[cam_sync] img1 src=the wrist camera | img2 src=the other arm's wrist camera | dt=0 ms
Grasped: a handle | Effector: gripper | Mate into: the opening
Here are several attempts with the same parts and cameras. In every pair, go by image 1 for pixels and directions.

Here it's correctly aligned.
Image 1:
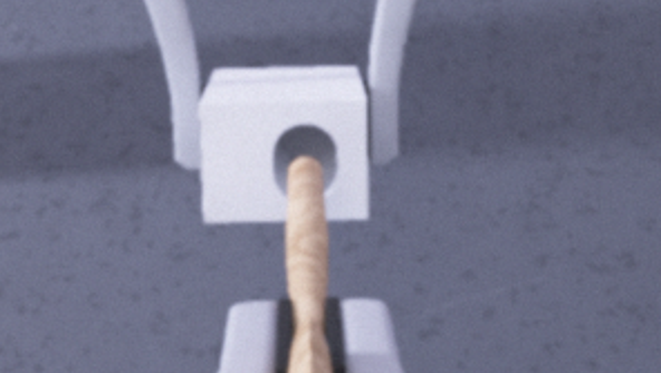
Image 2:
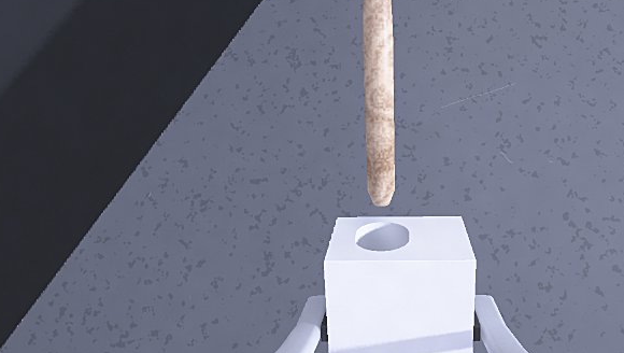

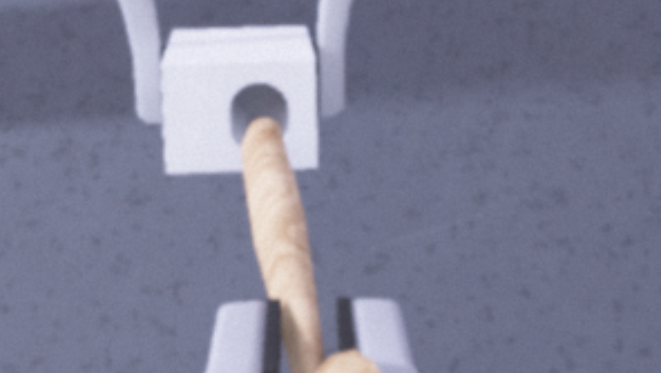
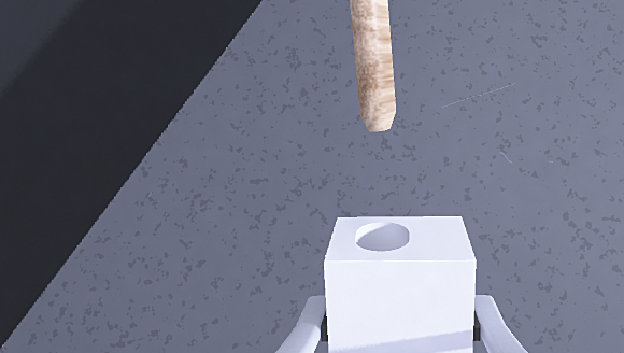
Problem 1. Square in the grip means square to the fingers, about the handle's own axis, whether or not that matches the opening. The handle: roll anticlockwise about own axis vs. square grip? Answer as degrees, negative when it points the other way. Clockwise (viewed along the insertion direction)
-24
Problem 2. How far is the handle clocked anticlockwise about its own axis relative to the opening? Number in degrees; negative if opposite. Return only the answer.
-24
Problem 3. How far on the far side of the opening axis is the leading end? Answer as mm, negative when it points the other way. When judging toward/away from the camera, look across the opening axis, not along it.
-5.6
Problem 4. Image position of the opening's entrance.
(259, 118)
